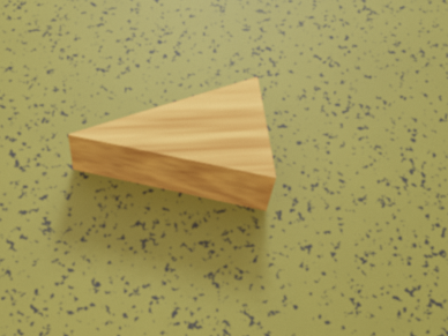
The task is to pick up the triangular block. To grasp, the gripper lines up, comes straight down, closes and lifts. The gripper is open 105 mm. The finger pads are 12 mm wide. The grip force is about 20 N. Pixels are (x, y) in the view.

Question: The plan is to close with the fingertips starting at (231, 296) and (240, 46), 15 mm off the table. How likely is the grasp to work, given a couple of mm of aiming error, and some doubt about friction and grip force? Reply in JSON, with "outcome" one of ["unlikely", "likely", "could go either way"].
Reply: {"outcome": "likely"}
